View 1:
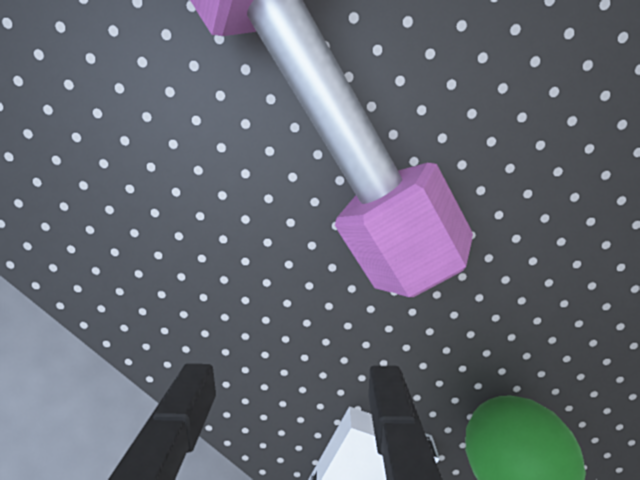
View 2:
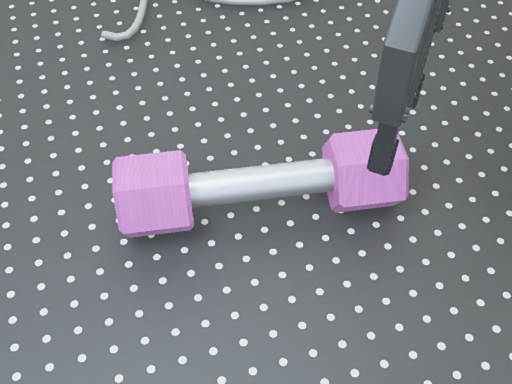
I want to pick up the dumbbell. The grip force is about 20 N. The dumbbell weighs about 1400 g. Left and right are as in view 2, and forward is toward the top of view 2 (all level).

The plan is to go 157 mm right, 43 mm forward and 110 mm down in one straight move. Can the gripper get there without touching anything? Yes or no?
No
